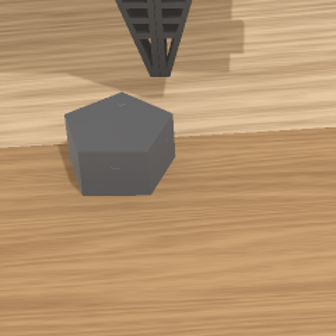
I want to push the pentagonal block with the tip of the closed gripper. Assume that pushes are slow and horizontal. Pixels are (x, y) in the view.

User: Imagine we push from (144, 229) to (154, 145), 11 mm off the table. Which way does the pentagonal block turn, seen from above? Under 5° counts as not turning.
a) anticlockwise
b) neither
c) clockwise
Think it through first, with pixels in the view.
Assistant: In the view, it goes mostly up.
The center of mass is at (118, 146).
The push's line passes right of the center of mass.
Pushing up, right of the center of mass, turns it counterclockwise.
Answer: a
